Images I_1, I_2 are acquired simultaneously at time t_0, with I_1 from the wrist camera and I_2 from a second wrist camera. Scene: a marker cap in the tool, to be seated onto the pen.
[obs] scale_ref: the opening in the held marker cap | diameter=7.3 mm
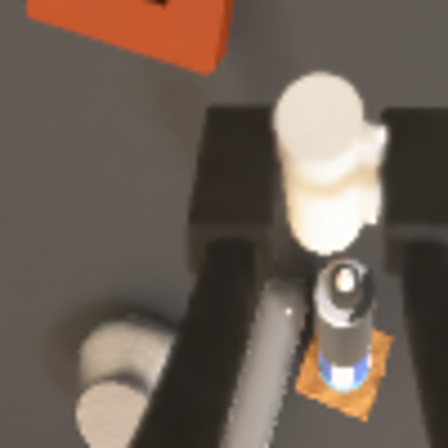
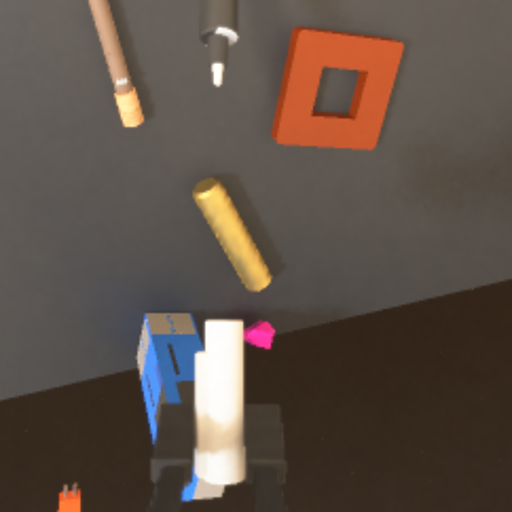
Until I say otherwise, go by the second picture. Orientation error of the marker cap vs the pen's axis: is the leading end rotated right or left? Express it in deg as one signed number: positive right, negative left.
-1
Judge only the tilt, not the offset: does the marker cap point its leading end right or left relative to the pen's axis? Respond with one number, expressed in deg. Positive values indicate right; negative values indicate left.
-1
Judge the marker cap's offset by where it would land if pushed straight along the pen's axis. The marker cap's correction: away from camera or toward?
Away from the camera.
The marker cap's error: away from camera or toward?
Toward the camera.
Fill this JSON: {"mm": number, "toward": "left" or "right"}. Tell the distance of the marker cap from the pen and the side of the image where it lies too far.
{"mm": 2.8, "toward": "right"}
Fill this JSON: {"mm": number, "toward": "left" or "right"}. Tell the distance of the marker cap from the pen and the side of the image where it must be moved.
{"mm": 2.8, "toward": "left"}
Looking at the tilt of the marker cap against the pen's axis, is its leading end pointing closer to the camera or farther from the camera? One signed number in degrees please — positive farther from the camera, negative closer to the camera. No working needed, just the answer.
-1
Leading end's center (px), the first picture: (325, 214)
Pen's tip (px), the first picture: (345, 274)
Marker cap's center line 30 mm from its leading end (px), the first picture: (321, 141)
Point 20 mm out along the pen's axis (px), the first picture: (346, 247)
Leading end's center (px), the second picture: (224, 320)
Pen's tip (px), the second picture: (217, 84)
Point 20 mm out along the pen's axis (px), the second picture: (216, 147)
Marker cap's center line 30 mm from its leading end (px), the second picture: (224, 443)
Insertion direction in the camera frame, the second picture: [0.01, -0.97, 0.24]
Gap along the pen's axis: 69.7 mm
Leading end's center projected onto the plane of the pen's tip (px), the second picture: (227, 74)
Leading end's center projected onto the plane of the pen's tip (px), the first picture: (329, 316)
